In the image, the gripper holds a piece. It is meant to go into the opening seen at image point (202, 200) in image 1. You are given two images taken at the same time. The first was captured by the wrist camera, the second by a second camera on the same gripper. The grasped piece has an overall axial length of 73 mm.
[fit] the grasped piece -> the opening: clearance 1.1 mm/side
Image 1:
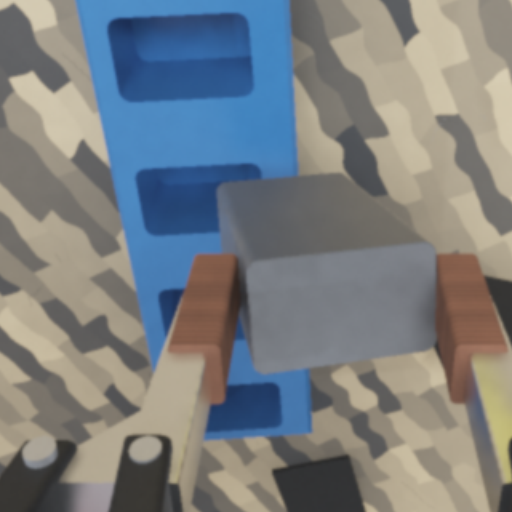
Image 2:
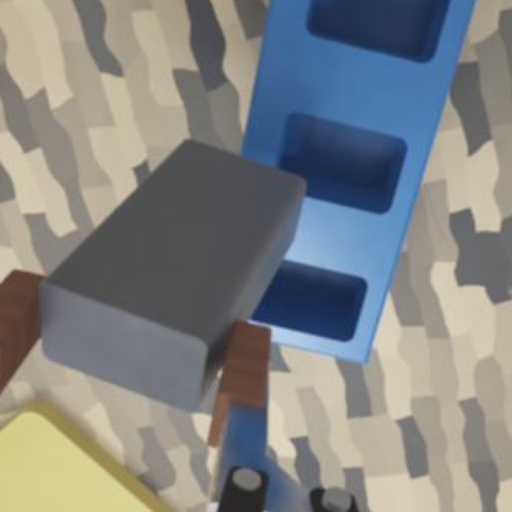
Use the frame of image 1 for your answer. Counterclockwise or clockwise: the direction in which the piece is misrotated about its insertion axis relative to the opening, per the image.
clockwise
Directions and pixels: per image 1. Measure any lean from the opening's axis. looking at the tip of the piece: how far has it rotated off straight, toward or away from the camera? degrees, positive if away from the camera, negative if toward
+19°
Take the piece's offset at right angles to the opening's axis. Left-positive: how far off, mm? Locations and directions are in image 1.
-26 mm
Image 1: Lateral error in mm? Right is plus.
26 mm
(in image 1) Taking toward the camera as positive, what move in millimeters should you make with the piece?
-13 mm
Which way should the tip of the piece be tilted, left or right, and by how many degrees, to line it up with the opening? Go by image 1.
Right, 7 degrees
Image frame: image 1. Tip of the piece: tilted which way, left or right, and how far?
7° to the left
